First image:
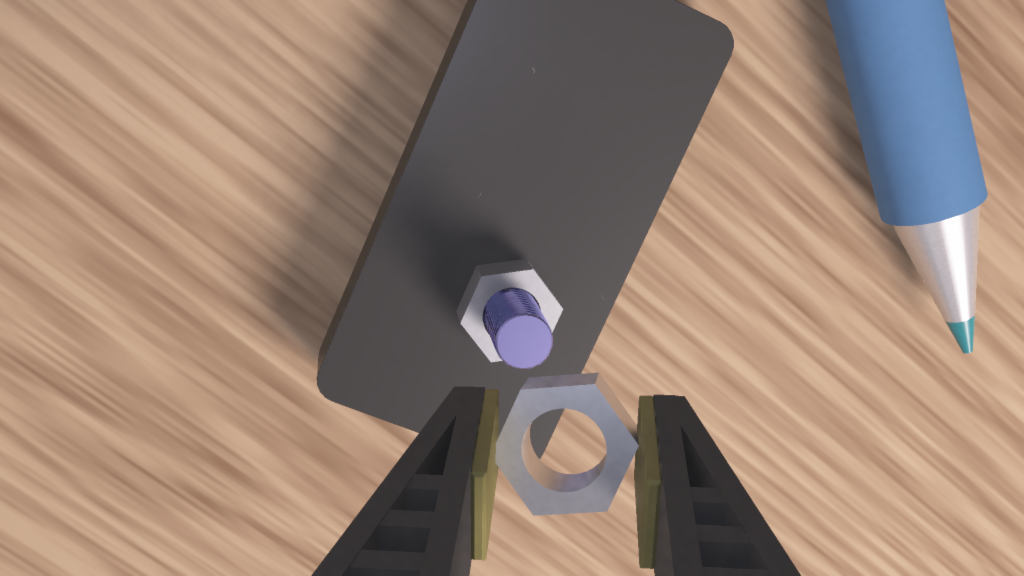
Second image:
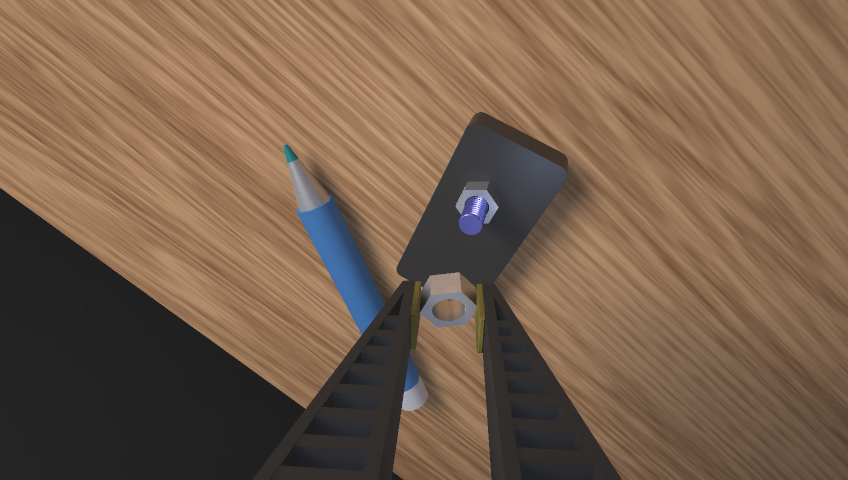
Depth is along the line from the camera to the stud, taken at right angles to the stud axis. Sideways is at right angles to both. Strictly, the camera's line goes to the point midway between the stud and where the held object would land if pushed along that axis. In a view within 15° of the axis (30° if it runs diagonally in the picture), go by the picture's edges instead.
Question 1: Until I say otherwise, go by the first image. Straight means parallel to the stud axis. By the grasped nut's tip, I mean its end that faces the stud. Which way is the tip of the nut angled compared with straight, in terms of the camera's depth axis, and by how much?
Away from the camera, 15°
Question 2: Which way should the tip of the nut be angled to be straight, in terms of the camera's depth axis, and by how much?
Toward the camera, 15°
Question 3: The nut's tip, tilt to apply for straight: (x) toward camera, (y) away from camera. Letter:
x
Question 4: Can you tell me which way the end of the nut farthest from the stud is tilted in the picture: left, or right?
Left
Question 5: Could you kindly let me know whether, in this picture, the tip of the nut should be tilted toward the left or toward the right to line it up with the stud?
The tip should be tilted toward the left.
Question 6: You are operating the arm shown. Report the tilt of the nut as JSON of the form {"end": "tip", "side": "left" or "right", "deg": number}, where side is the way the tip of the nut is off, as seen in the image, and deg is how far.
{"end": "tip", "side": "right", "deg": 10}
